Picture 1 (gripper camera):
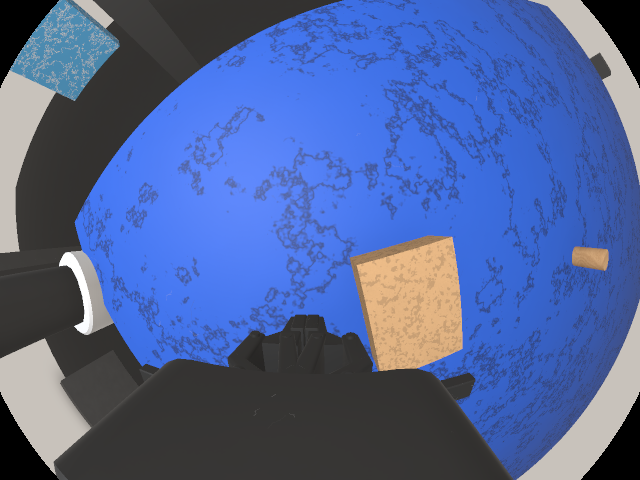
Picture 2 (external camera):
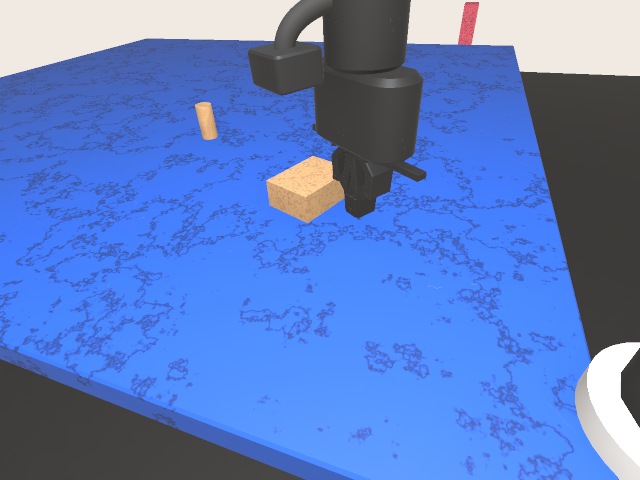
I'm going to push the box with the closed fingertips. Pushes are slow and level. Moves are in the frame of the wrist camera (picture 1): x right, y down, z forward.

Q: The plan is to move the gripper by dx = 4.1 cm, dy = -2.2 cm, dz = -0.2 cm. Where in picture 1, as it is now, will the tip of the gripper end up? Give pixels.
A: (377, 297)

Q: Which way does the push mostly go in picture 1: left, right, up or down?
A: right

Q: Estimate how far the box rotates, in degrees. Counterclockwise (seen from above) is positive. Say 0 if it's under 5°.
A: -17
